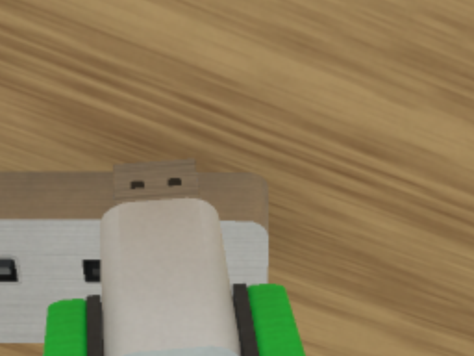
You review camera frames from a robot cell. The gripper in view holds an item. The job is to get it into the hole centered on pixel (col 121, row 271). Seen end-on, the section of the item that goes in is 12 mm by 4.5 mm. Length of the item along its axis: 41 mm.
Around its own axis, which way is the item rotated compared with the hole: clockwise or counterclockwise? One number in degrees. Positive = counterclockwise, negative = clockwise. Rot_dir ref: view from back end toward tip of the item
0

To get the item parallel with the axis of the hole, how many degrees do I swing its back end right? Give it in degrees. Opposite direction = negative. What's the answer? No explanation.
-8

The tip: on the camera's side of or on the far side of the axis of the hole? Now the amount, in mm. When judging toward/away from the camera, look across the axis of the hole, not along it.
21 mm to the camera's side

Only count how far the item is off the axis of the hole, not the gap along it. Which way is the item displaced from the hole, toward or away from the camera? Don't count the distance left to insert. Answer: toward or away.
toward

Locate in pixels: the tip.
(154, 173)

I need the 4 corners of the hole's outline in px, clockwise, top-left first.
(81, 259), (158, 259), (160, 283), (84, 282)

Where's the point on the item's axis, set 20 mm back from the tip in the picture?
(163, 260)

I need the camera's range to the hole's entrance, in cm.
16.9 cm

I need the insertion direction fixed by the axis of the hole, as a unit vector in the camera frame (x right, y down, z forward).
[0.05, -0.69, 0.72]

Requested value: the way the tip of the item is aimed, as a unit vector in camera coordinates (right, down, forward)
[-0.09, -0.70, 0.70]

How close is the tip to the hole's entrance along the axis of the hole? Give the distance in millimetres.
1 mm

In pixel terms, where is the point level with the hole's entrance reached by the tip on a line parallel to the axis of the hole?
(155, 168)

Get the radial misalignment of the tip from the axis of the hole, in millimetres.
21
